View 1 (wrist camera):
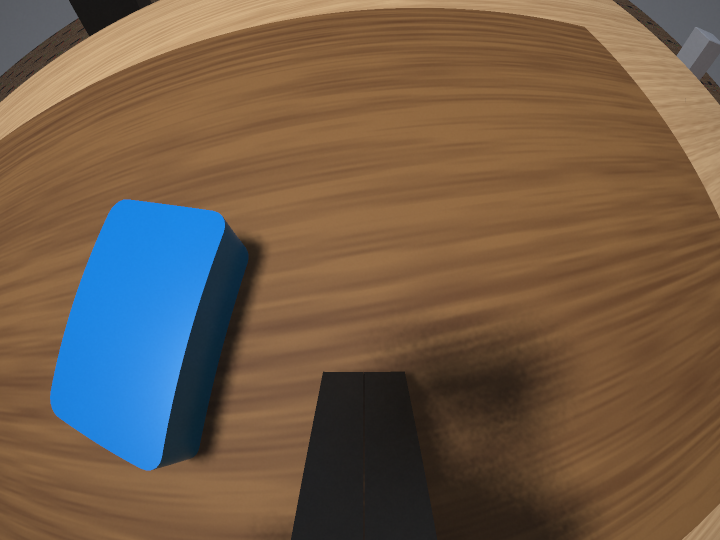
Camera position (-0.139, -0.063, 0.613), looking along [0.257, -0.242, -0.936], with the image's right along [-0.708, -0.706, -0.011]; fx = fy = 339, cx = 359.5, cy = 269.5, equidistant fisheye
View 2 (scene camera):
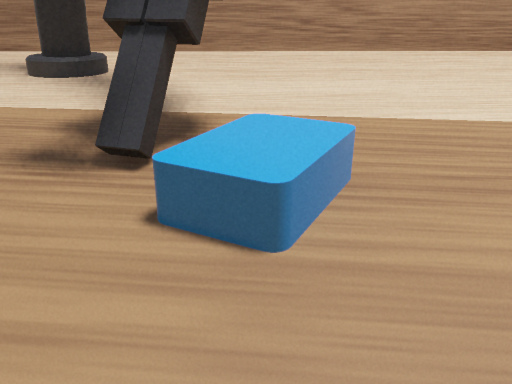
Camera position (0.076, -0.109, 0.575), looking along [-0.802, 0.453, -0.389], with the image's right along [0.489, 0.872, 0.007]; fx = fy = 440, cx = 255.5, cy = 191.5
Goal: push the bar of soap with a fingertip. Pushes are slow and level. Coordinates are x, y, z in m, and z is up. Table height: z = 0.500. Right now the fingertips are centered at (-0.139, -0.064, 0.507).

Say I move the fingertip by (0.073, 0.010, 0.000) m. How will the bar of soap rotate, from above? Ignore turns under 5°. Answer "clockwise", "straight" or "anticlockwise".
anticlockwise

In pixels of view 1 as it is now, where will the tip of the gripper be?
(202, 256)

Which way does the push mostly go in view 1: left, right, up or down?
left
